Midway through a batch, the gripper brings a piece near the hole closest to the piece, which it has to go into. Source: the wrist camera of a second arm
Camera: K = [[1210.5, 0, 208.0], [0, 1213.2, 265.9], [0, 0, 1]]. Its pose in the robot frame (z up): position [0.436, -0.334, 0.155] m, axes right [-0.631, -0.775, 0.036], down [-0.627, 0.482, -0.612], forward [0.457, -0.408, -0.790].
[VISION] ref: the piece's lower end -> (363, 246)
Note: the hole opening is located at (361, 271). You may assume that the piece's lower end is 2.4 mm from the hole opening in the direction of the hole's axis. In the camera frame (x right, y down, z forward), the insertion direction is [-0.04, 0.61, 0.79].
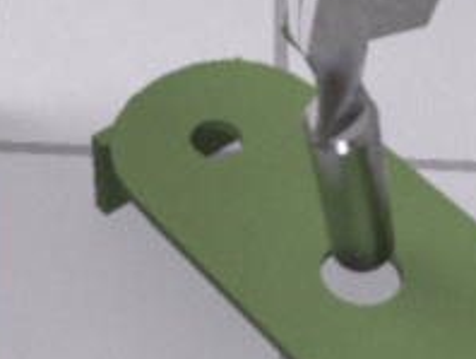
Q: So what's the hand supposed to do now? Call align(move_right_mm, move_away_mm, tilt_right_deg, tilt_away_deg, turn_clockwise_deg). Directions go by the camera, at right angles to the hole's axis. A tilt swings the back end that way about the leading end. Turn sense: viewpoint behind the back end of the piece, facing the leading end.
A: align(0.5, -2.5, 10, 15, 0)

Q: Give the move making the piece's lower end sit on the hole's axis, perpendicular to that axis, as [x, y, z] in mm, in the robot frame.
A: [-1.9, 1.7, 0.0]

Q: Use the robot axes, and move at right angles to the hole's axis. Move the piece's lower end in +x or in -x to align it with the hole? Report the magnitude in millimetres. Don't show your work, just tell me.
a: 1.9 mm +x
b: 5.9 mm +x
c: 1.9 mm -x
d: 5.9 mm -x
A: c

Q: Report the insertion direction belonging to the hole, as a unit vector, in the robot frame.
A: [0.00, 0.00, -1.00]

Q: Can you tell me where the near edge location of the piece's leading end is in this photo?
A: (359, 269)

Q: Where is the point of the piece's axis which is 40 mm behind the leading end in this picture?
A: (334, 88)

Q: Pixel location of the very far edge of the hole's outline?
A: (368, 240)

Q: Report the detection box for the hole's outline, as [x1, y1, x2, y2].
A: [320, 239, 402, 304]

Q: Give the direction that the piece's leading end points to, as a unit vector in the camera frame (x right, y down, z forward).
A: [0.19, 0.43, 0.88]

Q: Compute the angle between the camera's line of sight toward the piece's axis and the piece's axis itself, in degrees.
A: 27°

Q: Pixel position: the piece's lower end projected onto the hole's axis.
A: (363, 261)

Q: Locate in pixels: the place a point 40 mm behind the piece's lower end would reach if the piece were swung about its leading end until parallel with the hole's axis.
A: (410, 30)
